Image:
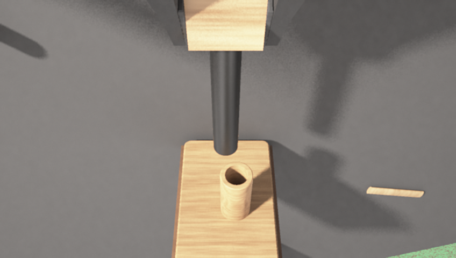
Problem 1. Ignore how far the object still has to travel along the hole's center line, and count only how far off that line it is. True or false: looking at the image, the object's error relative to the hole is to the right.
False
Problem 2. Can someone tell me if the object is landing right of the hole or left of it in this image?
It's landing left of it.
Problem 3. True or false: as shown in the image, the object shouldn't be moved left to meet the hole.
True
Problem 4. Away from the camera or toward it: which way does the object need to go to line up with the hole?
toward
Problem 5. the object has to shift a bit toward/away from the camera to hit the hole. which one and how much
toward, 2.2 mm
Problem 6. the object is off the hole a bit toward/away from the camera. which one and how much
away, 2.2 mm
